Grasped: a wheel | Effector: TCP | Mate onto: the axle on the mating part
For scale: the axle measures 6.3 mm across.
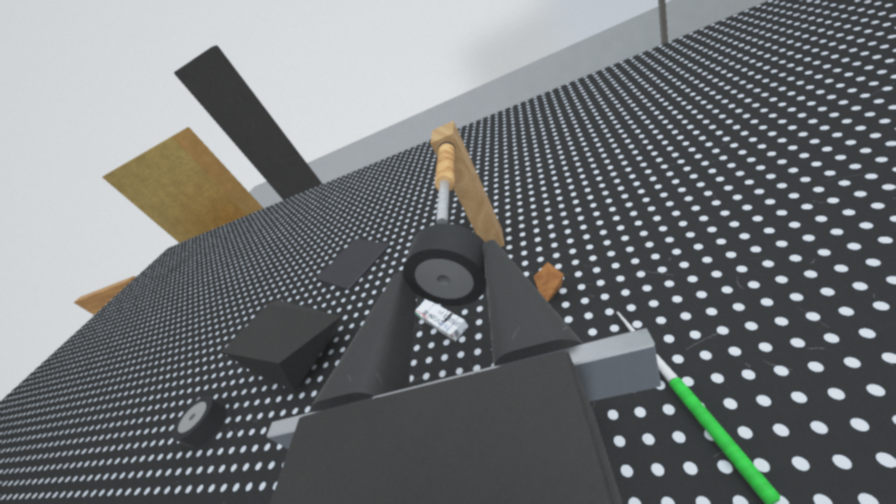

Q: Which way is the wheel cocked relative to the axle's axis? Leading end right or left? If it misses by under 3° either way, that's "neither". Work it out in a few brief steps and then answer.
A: Leading end at (450, 253)
10 mm back along its center line: (447, 267)
If it were straight, that would be at (450, 266)
The difference has a component of 3.3 px left
At about 2.06 px/mm, that's 3.3 / 2.06 = 1.6 mm
Its back end leans asin(1.6 / 10) = 9° that way, so its leading end points right
Answer: Right
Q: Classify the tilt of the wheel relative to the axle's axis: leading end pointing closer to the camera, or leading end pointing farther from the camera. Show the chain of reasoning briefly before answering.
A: Leading end at (450, 253)
10 mm back along its center line: (447, 267)
If it were straight, that would be at (450, 266)
The difference has a component of 1.7 px farther from the camera
At about 1.55 px/mm, that's 1.7 / 1.55 = 1.1 mm
Its back end leans asin(1.1 / 10) = 6° that way, so its leading end points closer to the camera
Answer: Closer
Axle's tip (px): (441, 222)
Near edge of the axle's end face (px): (442, 218)
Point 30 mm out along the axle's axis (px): (439, 256)
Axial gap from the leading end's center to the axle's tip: 27.5 mm
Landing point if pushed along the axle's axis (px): (451, 222)
